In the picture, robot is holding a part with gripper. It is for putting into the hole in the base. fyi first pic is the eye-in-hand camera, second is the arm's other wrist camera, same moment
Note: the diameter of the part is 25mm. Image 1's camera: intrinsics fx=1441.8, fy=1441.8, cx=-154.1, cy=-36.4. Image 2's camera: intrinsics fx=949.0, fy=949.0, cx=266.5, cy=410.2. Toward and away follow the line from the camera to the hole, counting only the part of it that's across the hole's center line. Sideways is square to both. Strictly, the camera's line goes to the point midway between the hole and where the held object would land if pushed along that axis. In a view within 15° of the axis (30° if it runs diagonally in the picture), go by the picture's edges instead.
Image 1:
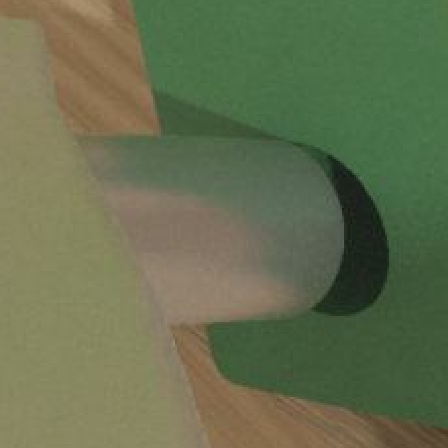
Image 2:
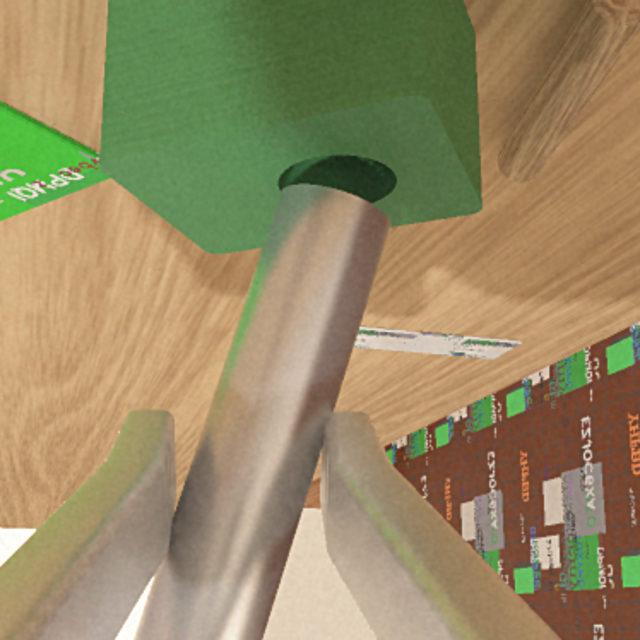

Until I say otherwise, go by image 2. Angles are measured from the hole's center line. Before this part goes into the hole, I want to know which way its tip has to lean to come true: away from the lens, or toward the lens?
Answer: Away from the lens
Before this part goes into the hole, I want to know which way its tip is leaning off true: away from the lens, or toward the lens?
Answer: Toward the lens
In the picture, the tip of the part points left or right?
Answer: right
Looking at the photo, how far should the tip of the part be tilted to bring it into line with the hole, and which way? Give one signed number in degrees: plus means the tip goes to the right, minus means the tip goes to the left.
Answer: -17°
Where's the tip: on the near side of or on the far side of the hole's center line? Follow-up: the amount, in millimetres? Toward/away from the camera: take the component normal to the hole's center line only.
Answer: 3 mm to the far side
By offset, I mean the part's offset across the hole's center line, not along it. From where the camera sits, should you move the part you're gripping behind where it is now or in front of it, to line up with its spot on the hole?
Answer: In front
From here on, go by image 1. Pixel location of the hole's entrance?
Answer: [312, 229]
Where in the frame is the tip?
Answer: [270, 228]
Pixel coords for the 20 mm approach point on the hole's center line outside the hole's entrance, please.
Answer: [213, 274]
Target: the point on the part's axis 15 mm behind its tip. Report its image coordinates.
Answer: [195, 228]
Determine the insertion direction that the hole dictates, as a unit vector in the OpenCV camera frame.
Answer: [0.83, -0.21, 0.52]
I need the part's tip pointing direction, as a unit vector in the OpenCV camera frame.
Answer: [0.84, 0.10, 0.54]
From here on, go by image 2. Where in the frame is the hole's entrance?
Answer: [337, 183]
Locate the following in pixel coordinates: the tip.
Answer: [335, 211]
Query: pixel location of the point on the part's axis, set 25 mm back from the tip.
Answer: [300, 319]
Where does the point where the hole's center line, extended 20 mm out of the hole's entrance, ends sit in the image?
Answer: [337, 271]
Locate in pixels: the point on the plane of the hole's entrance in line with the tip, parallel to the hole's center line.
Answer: [335, 190]
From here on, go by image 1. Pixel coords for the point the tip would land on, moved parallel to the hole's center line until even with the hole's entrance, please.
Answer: [293, 217]
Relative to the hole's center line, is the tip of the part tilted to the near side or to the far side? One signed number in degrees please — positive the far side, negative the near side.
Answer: 9
